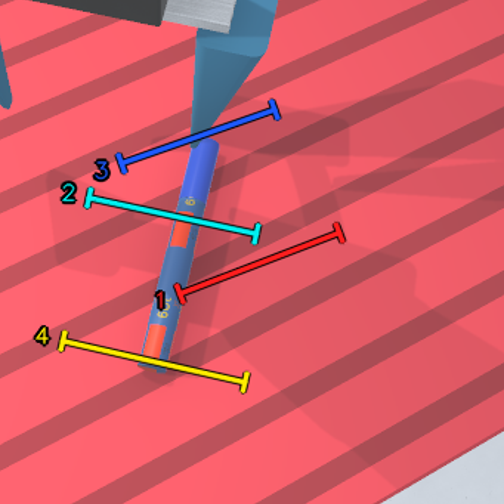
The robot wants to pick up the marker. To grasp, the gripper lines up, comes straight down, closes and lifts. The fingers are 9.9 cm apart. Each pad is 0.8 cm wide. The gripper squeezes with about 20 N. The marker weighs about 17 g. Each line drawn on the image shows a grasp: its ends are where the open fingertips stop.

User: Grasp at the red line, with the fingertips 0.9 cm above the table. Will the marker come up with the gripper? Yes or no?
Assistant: No
